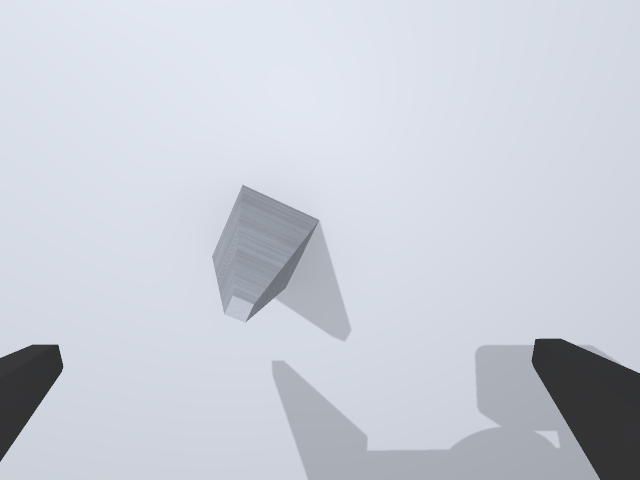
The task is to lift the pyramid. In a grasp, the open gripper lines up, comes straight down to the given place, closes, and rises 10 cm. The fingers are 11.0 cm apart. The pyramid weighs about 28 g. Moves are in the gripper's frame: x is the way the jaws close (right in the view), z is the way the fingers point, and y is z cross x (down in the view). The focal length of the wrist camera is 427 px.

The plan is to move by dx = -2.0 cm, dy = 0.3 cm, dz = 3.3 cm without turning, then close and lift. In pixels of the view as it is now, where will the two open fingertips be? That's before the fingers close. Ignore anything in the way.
(59, 304) and (416, 300)

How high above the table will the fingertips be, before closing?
5.3 cm

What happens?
It's held firmly, and lifts cleanly.

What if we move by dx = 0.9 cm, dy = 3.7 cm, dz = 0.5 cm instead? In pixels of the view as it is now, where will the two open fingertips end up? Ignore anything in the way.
(133, 462) and (538, 457)

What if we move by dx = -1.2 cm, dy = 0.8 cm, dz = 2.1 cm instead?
(66, 337) and (452, 332)

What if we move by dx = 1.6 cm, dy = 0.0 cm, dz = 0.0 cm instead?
(129, 355) and (601, 349)

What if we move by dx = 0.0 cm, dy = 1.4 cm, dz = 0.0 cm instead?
(73, 406) and (524, 401)
